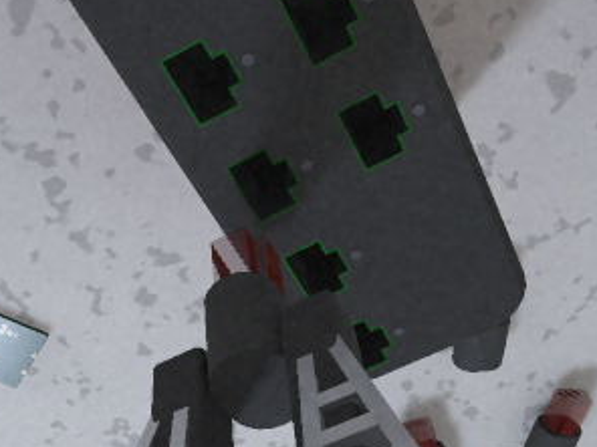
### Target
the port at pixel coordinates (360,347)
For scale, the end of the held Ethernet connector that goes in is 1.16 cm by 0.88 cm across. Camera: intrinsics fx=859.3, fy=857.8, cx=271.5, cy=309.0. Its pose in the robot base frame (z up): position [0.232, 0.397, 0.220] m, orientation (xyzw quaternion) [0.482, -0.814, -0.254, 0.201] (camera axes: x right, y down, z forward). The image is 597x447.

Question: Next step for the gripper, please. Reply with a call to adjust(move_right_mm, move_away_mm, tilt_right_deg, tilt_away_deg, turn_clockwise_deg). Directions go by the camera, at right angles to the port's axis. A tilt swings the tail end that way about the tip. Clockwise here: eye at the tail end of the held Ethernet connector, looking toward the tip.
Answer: adjust(18.4, 31.4, -1, -1, -1)

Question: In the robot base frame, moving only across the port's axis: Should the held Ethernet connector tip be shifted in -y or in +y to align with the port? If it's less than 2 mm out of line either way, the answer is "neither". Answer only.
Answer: -y

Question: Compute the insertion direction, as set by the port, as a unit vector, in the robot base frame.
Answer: [0.00, 0.00, -1.00]

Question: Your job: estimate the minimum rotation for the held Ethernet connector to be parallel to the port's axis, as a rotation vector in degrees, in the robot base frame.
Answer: [0, 1, 0]

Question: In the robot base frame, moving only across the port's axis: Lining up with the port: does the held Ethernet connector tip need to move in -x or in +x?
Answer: -x

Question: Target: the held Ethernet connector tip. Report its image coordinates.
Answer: (243, 257)

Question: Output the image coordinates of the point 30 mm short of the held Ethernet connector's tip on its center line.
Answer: (257, 373)

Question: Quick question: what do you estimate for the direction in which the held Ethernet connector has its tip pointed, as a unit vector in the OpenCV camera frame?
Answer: [-0.10, -0.62, 0.78]

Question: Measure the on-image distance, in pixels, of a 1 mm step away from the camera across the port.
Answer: 3.7

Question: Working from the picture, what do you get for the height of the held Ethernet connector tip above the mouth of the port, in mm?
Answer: 6.6 mm

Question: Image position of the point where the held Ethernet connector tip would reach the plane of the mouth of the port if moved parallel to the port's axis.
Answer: (241, 237)

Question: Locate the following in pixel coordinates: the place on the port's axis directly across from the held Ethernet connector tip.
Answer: (365, 369)

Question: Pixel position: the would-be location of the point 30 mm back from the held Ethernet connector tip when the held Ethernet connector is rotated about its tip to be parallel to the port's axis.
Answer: (254, 370)
